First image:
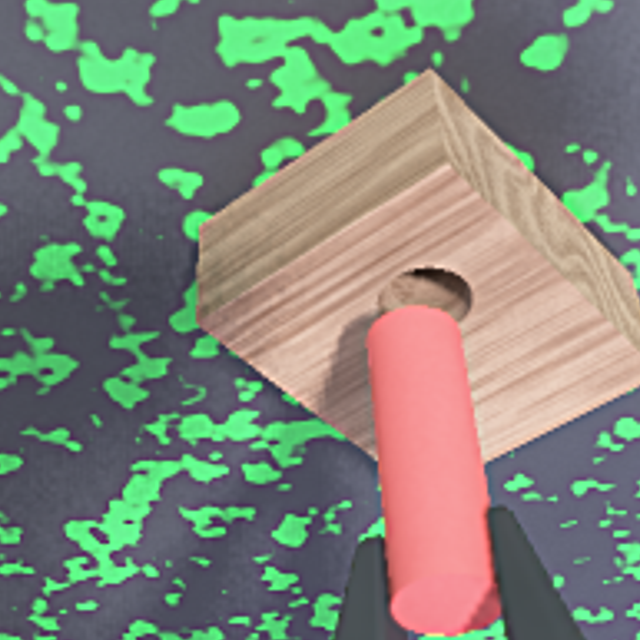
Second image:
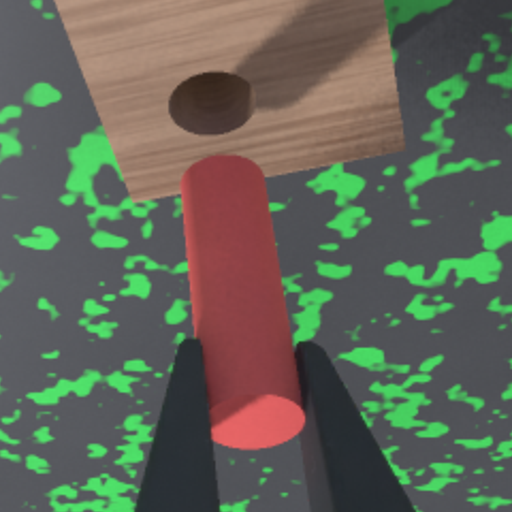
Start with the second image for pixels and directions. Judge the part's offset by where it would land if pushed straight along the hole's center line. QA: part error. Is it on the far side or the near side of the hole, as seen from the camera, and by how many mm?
Far side, 4.4 mm
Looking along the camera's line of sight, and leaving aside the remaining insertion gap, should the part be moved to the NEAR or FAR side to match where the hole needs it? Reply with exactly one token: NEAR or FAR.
NEAR
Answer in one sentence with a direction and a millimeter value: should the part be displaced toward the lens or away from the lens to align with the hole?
It should be displaced 4.4 mm toward the lens.
